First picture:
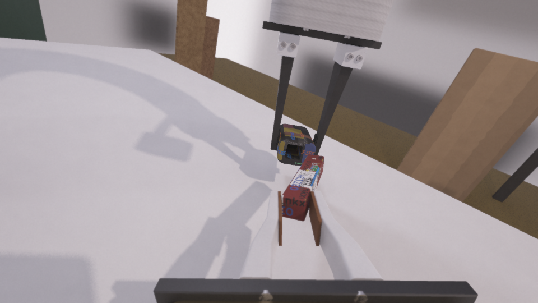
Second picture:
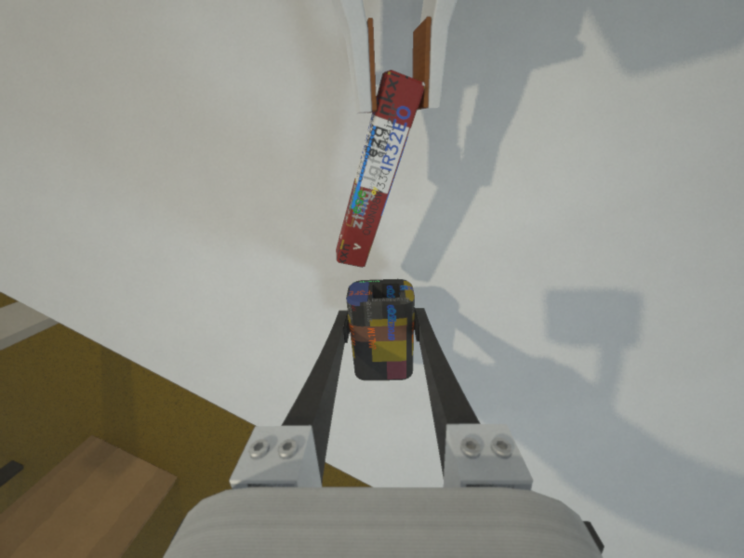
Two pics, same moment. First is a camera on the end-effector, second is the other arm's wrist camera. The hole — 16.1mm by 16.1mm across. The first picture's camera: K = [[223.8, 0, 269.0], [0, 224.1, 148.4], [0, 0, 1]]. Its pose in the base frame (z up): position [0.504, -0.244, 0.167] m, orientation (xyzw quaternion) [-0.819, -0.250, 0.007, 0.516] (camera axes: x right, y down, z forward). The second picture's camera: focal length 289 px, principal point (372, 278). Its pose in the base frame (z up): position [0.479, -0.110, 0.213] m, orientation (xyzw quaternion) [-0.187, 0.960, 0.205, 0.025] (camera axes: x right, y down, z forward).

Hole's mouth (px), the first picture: (293, 152)
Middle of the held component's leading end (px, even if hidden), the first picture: (315, 162)
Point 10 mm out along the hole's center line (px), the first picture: (294, 156)
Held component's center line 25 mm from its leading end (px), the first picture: (310, 172)
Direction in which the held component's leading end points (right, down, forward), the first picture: [0.35, -0.28, 0.89]
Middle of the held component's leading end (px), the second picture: (349, 259)
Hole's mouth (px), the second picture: (386, 290)
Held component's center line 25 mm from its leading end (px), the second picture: (362, 215)
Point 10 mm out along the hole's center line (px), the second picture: (385, 275)
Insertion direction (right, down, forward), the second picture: [0.05, 0.88, 0.48]
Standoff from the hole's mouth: 21.7 mm
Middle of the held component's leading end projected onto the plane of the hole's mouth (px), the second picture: (353, 293)
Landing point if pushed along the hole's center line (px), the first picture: (311, 153)

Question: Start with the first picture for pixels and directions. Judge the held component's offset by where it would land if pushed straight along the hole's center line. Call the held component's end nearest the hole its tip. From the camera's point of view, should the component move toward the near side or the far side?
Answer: Toward the near side.

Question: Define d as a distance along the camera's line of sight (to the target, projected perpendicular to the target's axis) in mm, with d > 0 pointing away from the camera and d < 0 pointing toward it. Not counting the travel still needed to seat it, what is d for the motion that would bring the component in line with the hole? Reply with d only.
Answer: -7.3

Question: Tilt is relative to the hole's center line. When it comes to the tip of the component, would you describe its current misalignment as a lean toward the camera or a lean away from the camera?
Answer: Away

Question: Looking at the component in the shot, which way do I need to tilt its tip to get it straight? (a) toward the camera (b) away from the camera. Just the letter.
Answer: a

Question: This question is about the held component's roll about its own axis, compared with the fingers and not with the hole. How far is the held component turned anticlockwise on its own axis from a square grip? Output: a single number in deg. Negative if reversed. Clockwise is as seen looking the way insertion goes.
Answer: -1

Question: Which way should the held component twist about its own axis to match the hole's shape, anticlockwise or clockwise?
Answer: Clockwise

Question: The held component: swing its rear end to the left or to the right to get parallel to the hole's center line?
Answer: Right

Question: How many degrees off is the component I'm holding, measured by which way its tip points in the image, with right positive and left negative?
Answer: 17°
